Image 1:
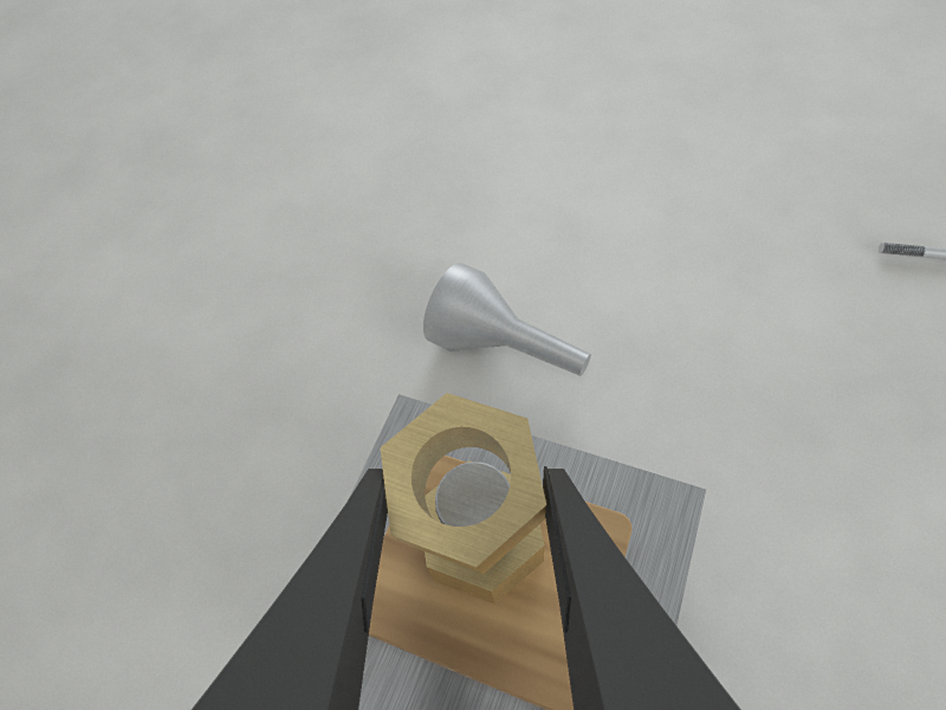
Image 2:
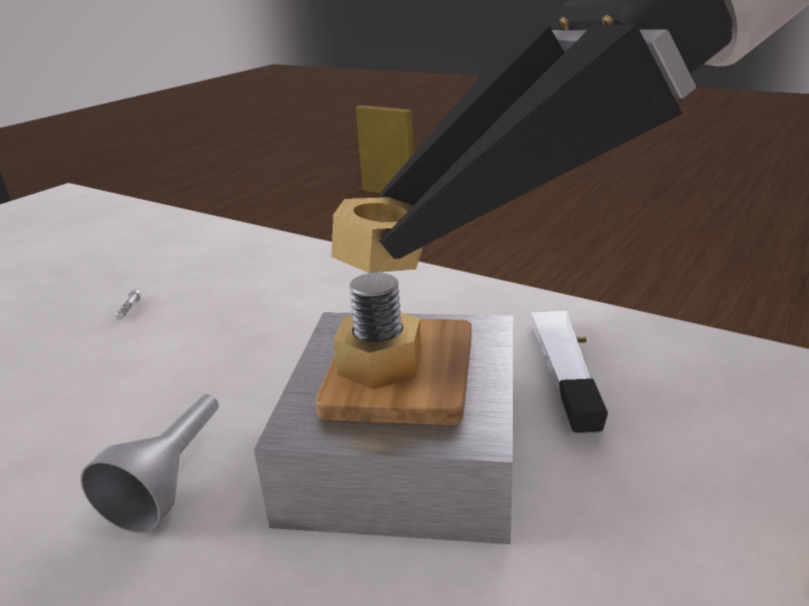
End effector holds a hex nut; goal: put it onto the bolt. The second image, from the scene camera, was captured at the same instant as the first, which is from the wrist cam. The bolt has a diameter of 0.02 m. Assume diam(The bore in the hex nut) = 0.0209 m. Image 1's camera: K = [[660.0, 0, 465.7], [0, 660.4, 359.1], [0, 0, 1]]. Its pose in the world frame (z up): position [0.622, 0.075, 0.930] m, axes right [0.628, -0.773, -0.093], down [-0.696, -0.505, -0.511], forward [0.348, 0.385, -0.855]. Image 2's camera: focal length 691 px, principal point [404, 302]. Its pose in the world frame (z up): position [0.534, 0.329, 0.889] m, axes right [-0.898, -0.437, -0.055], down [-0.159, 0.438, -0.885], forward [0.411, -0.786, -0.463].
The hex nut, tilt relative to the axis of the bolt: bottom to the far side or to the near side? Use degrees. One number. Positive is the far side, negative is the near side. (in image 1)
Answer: 8
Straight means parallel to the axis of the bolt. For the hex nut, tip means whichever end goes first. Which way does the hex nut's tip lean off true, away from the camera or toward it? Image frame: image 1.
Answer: Away
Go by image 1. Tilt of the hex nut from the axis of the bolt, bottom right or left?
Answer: right
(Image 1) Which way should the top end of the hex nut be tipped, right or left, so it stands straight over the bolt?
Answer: It should be tipped right.
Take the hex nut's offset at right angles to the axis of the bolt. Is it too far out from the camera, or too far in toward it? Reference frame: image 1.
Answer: Too far in toward the camera, 2 mm.
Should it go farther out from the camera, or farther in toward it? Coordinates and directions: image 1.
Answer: Farther out from the camera, 2 mm.
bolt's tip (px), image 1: [473, 497]
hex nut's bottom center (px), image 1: [469, 491]
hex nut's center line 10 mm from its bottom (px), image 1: [464, 482]
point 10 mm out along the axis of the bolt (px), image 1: [469, 483]
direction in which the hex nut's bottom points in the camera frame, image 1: [0.11, 0.38, 0.92]
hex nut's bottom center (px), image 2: [377, 254]
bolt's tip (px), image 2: [373, 282]
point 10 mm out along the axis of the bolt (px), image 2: [371, 259]
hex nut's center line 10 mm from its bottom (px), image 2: [379, 229]
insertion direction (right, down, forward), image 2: [0.05, 0.88, 0.46]
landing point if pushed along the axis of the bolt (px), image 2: [379, 281]
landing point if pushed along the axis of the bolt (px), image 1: [473, 507]
